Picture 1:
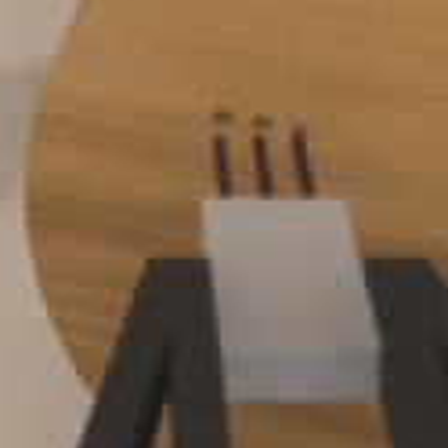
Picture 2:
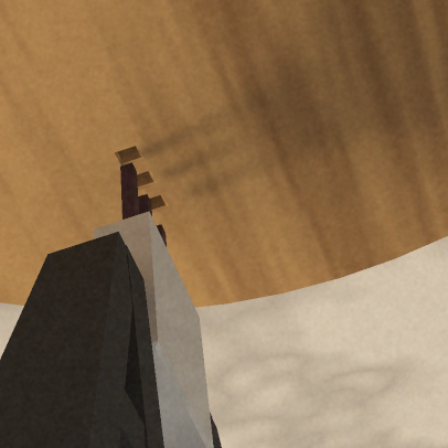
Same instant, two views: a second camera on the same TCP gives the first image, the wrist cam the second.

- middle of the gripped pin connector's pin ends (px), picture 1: (258, 139)
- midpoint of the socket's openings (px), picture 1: (260, 126)
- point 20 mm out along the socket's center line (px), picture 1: (227, 308)
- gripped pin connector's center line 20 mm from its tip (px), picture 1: (290, 331)
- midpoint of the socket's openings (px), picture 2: (142, 181)
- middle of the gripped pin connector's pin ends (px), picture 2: (143, 200)
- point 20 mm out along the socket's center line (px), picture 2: (180, 382)
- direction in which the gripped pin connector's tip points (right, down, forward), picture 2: [-0.05, -0.56, 0.83]
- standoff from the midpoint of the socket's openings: 2.1 mm
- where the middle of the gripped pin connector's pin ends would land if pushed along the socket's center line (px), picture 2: (140, 181)
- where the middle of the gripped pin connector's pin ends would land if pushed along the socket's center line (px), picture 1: (260, 123)

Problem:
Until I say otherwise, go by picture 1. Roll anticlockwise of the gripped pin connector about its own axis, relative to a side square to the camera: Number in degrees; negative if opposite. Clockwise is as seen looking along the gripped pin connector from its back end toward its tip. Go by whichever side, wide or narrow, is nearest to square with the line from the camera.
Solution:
-9.9

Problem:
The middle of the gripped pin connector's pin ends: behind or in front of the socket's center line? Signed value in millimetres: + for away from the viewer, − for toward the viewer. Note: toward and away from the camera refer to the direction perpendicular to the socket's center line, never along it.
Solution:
-0.2

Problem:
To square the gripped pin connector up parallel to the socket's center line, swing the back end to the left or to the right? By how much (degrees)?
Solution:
left, 13.9 degrees

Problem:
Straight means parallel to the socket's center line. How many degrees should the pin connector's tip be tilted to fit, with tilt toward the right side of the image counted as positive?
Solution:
13.9°

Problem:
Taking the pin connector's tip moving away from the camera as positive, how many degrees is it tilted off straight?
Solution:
2.9°

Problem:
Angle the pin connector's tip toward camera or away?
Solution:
toward
